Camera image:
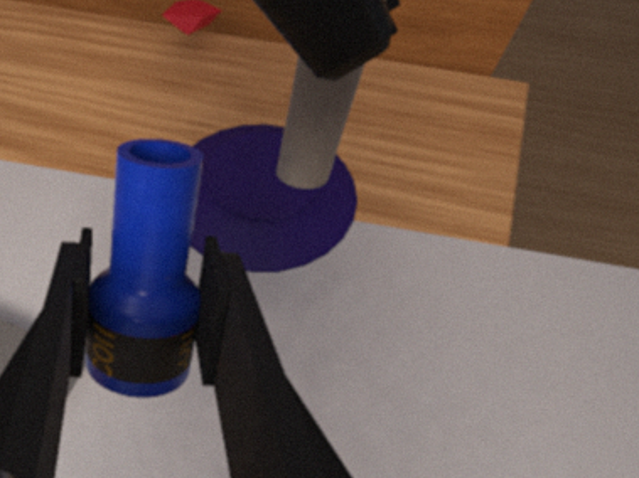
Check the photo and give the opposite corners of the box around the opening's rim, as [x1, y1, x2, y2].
[129, 142, 191, 163]
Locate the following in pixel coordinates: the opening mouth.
(160, 152)
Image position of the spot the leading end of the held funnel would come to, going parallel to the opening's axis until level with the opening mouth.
(297, 193)
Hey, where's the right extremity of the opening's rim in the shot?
(191, 156)
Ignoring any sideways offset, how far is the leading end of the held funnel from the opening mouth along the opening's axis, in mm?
3.2 mm
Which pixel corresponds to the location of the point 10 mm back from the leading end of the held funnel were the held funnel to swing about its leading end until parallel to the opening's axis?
(318, 110)
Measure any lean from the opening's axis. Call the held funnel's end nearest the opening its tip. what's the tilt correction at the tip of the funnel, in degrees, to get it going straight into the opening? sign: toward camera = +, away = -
+10.6°
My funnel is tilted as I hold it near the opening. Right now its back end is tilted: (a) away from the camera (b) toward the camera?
b
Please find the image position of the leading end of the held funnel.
(302, 174)
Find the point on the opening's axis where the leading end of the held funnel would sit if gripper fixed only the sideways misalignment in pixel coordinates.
(162, 135)
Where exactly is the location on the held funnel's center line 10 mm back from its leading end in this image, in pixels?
(317, 115)
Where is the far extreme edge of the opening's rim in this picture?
(164, 143)
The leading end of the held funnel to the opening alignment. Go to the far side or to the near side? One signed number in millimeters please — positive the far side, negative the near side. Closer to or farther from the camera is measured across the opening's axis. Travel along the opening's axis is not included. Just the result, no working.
+11.3
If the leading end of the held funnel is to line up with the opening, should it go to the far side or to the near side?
far side
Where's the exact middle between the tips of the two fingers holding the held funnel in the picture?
(364, 39)
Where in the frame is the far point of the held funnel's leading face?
(302, 162)
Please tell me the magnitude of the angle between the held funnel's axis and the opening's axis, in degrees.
10.7
